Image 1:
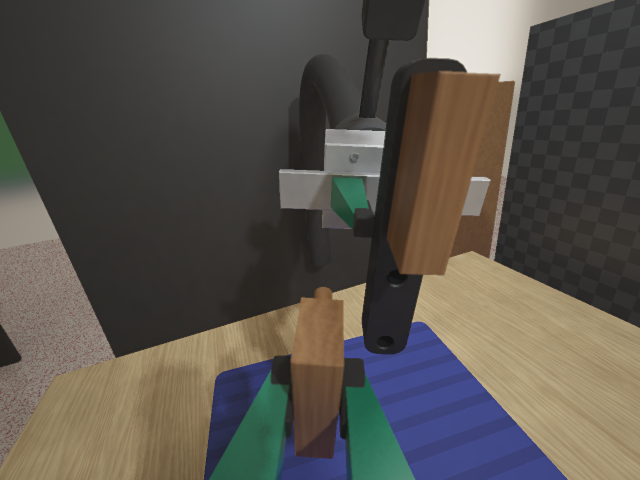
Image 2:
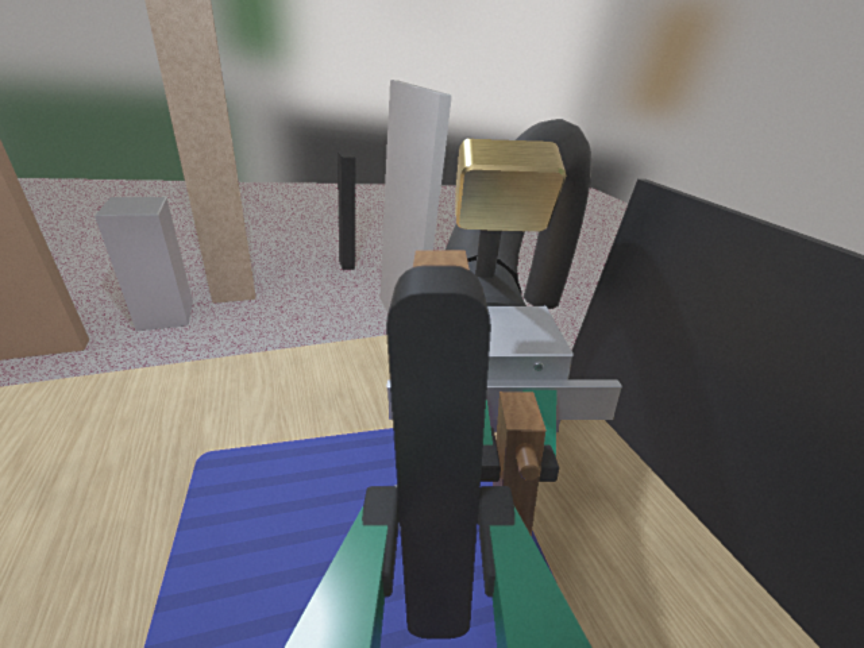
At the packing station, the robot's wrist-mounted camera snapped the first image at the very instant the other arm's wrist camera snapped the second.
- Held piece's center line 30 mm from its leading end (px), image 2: [513, 455]
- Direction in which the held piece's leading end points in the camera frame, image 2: [-0.03, 0.39, -0.92]

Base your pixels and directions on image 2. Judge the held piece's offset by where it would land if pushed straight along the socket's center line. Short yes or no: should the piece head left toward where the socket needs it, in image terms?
Yes

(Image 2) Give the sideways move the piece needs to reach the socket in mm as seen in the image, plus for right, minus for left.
-31.1 mm
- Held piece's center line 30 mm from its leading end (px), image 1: [316, 397]
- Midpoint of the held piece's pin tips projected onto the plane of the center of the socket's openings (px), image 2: [531, 541]
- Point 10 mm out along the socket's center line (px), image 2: [440, 515]
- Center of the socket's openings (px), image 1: [390, 312]
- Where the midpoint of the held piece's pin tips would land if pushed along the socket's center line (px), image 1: [322, 309]
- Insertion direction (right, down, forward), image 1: [0.01, -0.47, 0.88]
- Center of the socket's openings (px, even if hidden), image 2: [440, 541]
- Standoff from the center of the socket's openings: 1.02 cm
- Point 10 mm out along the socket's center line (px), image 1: [395, 329]

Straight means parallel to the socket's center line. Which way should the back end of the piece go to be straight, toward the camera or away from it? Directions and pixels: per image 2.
Toward the camera, by 4°.

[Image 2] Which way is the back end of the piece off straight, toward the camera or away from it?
Away from the camera, by 4°.
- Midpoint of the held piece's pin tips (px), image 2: [525, 514]
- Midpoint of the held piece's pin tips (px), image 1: [322, 326]
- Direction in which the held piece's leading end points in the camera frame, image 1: [0.05, -0.52, 0.85]

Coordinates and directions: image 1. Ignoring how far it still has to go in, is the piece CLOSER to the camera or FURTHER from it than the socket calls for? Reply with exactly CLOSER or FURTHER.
CLOSER

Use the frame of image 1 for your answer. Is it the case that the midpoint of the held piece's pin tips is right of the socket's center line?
No

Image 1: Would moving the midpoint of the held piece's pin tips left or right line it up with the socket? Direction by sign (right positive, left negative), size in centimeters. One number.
3.08

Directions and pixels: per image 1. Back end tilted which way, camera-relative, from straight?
Away from the camera.

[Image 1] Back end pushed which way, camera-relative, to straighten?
Toward the camera.
